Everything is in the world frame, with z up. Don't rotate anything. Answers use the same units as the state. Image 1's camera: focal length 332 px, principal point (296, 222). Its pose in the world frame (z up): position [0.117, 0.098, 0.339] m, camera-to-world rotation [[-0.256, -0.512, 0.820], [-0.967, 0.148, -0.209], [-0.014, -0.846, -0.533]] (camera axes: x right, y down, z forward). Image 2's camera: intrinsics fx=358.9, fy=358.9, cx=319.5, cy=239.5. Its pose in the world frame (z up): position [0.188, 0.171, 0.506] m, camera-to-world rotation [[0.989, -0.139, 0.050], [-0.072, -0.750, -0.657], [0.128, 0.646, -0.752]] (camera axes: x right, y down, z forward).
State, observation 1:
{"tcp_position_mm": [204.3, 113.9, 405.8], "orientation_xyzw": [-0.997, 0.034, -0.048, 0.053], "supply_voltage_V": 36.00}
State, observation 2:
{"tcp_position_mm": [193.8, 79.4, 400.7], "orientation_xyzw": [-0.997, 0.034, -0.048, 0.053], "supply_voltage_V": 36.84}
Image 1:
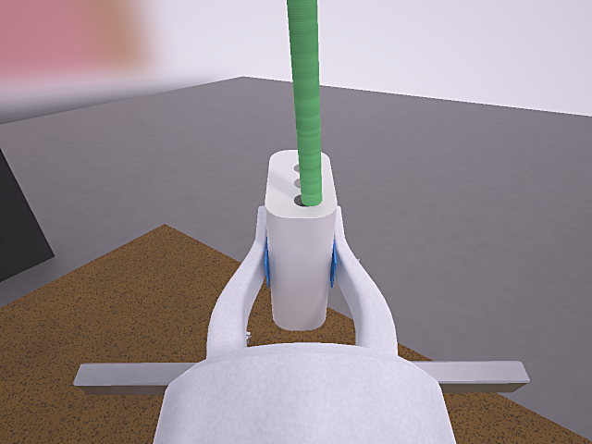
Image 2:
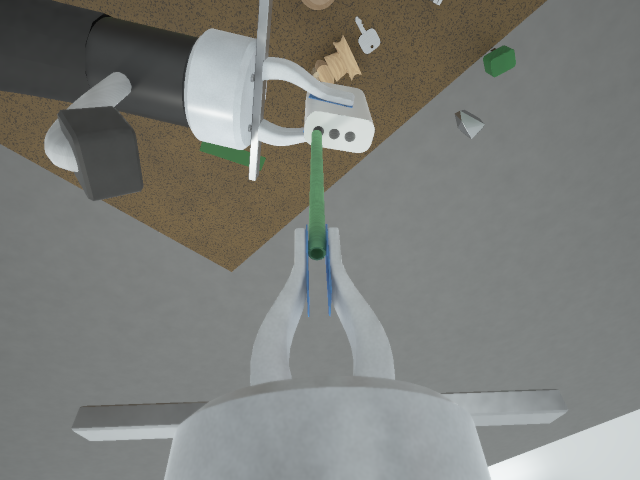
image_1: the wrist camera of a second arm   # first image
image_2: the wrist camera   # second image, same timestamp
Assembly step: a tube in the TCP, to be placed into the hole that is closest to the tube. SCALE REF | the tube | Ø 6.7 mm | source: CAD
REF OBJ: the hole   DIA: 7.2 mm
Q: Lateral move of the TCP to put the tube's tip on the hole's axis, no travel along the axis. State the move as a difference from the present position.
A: [1.3, 2.0, 0.1]
